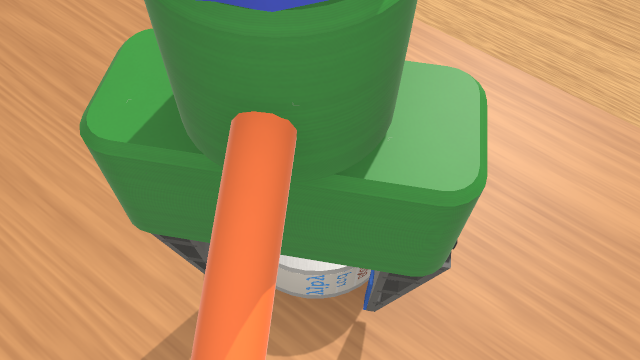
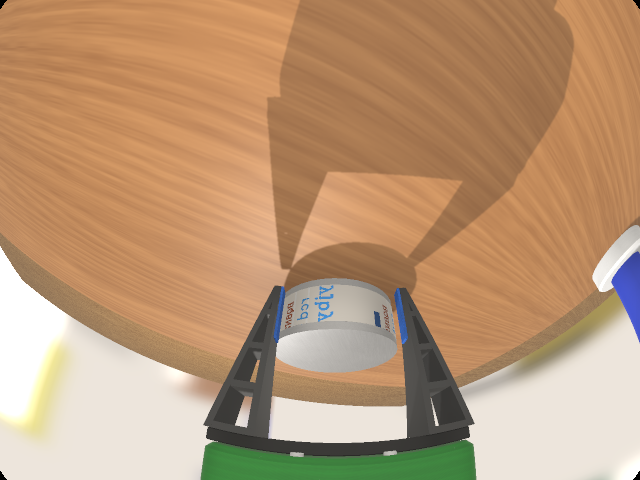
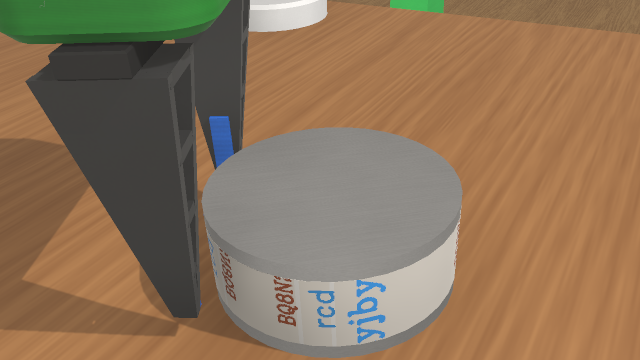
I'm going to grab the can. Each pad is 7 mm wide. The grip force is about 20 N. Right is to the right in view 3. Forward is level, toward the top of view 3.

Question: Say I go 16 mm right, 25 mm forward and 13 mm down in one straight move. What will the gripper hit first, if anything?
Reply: The can
